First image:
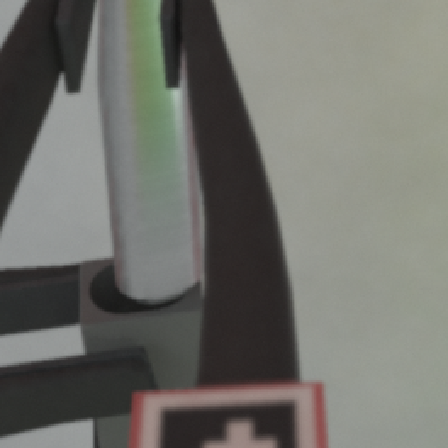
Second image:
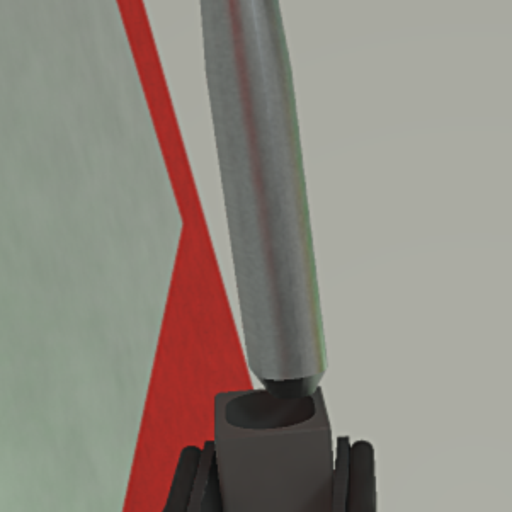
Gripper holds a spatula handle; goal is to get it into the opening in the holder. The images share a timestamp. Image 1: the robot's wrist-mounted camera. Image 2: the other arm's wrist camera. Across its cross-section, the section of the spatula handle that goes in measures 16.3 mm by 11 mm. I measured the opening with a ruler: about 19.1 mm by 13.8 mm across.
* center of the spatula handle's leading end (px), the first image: (161, 289)
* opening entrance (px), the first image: (140, 284)
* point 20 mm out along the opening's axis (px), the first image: (130, 202)
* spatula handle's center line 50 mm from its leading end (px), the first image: (144, 61)
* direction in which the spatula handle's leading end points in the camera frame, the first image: [-0.01, 0.88, 0.48]
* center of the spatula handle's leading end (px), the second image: (291, 390)
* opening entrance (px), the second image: (270, 408)
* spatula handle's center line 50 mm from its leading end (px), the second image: (246, 54)
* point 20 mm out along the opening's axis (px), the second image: (257, 281)
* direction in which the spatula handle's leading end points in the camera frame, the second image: [0.08, 0.92, 0.38]
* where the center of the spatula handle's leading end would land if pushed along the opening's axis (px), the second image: (292, 399)
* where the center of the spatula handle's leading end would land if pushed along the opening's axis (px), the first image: (161, 295)
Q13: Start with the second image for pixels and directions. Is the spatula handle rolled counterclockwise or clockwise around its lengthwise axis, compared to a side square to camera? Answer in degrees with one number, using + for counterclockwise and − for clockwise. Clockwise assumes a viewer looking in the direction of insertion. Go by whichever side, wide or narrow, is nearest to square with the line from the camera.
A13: 14
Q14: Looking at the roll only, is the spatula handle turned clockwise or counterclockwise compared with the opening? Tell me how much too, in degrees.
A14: counterclockwise, 13°
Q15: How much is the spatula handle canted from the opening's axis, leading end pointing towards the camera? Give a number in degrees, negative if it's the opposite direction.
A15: 2
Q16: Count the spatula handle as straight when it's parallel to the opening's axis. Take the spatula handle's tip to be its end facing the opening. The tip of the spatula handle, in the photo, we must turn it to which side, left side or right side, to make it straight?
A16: left
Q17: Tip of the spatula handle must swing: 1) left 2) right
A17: 1
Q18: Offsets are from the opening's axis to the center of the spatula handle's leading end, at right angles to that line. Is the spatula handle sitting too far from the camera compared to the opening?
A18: Yes
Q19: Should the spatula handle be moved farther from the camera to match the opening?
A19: No
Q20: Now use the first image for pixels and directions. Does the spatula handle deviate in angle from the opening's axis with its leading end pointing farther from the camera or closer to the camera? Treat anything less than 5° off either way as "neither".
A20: neither
